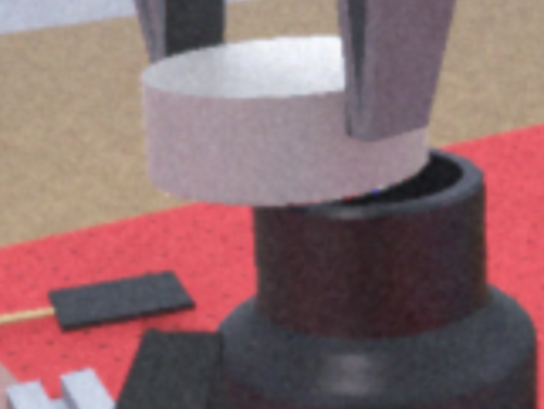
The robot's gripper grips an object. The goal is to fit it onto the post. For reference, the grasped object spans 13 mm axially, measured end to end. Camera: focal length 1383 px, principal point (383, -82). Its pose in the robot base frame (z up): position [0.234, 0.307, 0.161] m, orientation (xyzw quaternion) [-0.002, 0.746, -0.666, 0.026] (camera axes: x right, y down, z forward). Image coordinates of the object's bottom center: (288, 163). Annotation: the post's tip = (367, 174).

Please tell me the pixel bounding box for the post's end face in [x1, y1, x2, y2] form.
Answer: [255, 143, 480, 211]
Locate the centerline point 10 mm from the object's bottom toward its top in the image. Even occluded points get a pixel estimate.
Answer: (284, 88)
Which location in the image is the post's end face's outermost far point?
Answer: (363, 144)
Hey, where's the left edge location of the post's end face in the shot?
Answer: (255, 180)
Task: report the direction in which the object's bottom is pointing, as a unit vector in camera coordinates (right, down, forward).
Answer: [0.05, 0.99, 0.10]
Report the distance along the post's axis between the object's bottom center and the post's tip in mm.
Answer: 6 mm
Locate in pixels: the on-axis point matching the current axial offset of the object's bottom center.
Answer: (366, 135)
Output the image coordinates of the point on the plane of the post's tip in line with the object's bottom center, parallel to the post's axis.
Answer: (290, 205)
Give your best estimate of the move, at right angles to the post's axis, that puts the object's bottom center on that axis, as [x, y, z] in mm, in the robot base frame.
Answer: [-9.5, -12.9, 0.0]
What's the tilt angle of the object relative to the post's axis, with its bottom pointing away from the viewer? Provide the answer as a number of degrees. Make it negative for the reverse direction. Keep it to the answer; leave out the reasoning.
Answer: -0.8
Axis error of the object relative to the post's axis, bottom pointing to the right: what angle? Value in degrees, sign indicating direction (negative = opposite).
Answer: 0.7
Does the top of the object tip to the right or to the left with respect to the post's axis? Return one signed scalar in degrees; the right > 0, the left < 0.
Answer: -0.7
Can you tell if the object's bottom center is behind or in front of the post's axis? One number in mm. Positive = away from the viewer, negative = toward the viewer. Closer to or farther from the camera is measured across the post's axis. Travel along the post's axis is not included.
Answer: -12
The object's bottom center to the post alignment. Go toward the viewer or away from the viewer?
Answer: Away
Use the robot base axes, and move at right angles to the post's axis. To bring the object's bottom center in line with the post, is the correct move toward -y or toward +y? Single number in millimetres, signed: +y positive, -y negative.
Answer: -13
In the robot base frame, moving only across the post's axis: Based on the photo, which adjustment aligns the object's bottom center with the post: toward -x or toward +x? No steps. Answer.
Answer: -x
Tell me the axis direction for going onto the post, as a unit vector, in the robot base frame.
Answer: [0.00, 0.00, -1.00]
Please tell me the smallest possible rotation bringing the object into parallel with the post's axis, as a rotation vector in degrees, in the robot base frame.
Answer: [-1, -1, 0]
